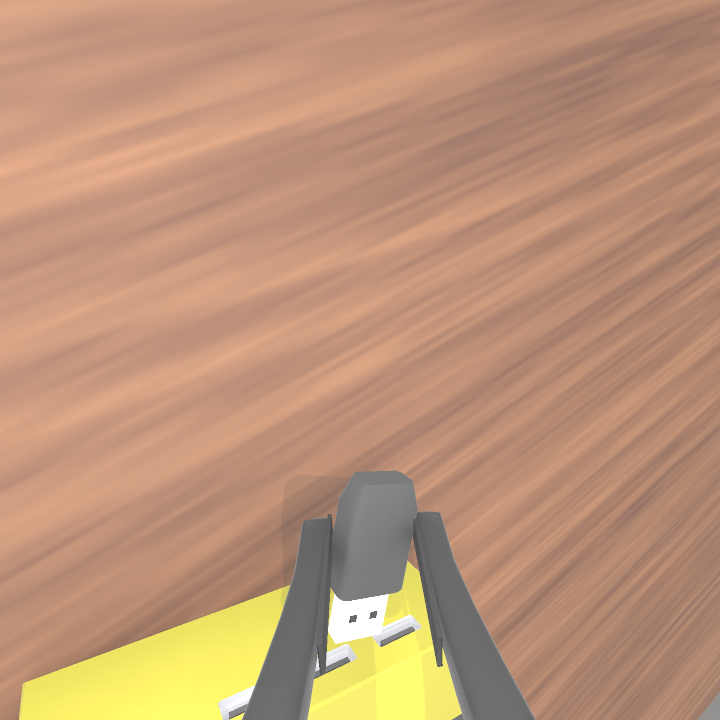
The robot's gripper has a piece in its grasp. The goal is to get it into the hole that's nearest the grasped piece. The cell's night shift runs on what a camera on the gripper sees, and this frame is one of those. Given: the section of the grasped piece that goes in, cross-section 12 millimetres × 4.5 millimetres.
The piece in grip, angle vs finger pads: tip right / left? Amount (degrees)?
left, 13°
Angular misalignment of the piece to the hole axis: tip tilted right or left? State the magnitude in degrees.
left, 11°
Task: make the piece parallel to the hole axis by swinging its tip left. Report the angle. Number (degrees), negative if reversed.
-11
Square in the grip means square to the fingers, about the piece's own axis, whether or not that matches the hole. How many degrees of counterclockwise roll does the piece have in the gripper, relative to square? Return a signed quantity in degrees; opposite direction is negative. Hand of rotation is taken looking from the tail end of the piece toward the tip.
28
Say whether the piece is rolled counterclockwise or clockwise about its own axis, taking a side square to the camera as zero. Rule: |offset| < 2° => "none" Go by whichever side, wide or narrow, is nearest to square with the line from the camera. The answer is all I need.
counterclockwise
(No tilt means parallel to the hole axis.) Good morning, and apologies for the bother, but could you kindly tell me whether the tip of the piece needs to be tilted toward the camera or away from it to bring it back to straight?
Away
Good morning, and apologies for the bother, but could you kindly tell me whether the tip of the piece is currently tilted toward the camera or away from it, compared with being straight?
Toward
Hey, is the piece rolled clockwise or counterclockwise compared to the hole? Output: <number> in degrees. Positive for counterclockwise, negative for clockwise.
-2
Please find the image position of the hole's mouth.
[328, 661]
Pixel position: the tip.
[354, 632]
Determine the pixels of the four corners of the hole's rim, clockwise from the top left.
[299, 664], [347, 642], [357, 658], [308, 682]
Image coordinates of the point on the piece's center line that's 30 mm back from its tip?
[377, 511]
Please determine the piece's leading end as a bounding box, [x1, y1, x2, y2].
[327, 621, 381, 644]
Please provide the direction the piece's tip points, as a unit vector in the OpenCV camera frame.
[-0.17, 0.98, 0.14]
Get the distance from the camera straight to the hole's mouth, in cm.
13.6 cm
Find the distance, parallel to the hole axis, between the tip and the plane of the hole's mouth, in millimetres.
8.0 mm
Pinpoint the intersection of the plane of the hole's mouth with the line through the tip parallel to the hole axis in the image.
[354, 661]
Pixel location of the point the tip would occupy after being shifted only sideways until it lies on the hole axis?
[328, 633]
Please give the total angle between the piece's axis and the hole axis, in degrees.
12°
